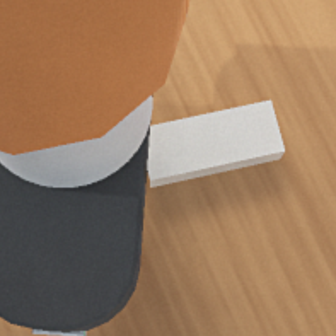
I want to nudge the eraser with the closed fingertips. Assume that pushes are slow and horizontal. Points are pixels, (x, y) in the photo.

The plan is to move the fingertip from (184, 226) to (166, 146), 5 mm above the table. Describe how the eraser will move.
It slides, and turns clockwise by about 40° (seen from above).
